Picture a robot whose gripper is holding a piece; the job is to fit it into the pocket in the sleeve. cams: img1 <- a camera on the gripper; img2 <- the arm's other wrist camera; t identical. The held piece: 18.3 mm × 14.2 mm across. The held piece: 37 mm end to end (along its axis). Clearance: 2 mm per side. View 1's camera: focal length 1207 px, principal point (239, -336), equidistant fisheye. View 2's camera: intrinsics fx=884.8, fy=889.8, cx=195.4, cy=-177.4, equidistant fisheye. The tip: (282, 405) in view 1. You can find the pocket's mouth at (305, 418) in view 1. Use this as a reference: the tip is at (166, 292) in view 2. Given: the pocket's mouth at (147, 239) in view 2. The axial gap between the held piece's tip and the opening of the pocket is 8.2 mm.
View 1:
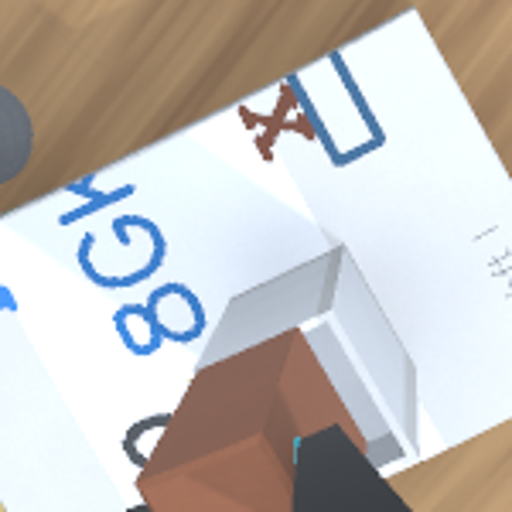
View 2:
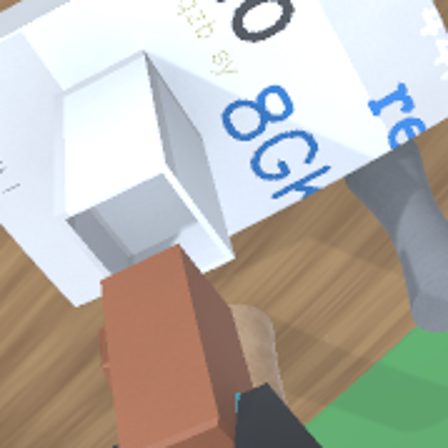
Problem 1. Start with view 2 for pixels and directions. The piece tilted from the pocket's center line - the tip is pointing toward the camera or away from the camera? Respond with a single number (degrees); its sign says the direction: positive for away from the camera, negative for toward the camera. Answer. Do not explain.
0
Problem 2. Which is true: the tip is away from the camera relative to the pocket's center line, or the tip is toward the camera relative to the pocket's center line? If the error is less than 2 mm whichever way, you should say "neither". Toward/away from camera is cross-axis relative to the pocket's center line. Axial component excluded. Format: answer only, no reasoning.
away
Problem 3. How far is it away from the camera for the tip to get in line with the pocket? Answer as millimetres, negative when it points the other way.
-5.2
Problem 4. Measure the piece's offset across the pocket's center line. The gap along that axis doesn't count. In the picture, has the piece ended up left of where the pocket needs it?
No
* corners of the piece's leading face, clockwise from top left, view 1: (206, 371), (296, 330), (359, 438), (269, 477)
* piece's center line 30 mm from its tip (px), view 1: (250, 505)
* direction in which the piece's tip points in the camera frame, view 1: [0.14, 0.23, 0.96]
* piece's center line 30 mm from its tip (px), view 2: (195, 433)
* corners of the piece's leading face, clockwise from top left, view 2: (106, 278), (175, 245), (224, 305), (158, 336)
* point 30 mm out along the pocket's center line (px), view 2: (168, 371)
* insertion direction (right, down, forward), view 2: [-0.14, -0.24, 0.96]
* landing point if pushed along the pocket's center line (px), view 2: (161, 260)
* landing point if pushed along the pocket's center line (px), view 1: (288, 384)
